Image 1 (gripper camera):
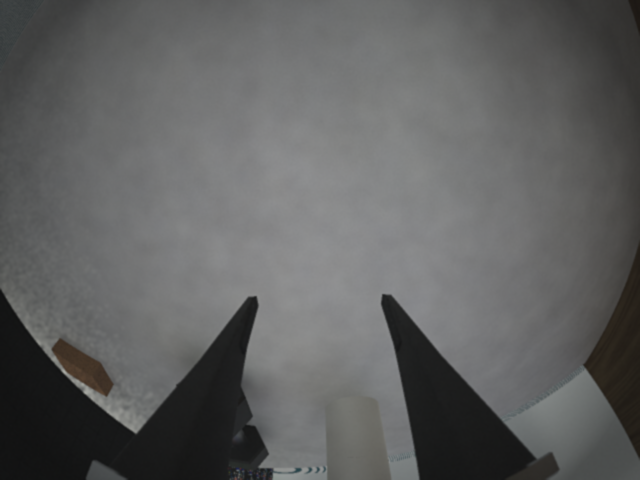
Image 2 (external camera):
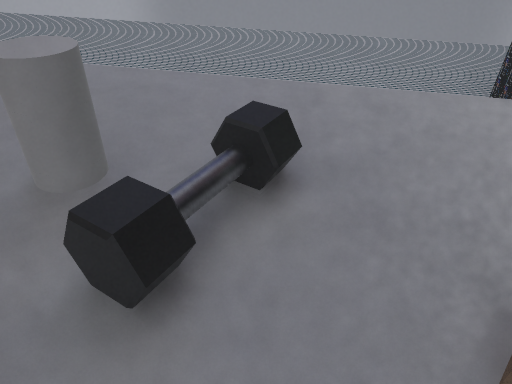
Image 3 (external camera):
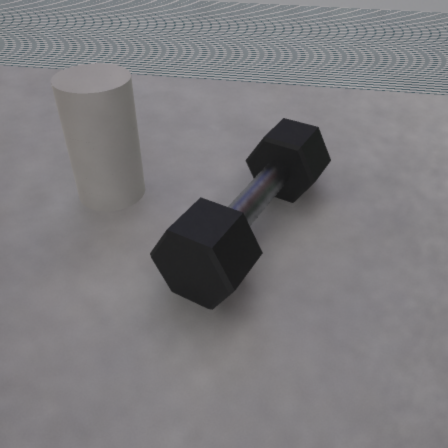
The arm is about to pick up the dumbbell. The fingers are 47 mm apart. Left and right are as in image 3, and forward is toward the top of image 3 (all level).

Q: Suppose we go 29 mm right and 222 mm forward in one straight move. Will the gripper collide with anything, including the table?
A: Yes.
